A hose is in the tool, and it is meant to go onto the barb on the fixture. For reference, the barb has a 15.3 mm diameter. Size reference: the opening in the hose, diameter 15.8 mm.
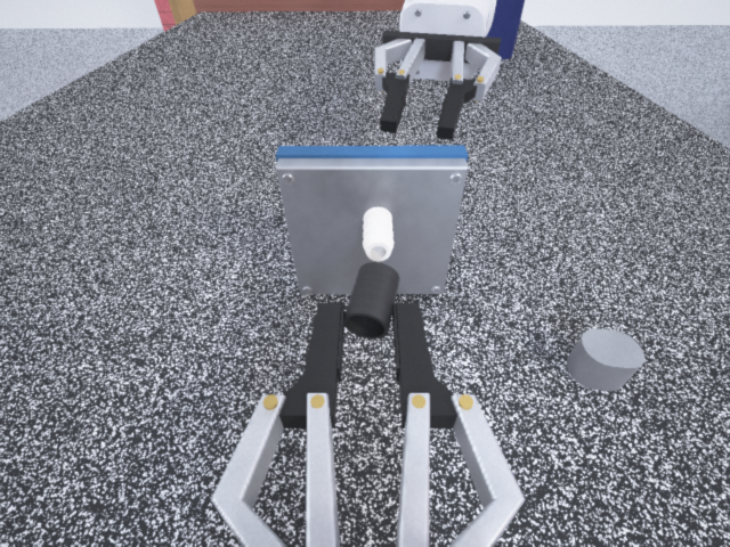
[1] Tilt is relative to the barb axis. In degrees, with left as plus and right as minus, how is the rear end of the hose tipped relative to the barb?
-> +13°
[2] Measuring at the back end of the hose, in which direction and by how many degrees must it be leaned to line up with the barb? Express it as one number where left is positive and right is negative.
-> -13°
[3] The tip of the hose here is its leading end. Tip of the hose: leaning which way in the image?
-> Right
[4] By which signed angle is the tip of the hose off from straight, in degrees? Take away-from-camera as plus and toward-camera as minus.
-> -6°
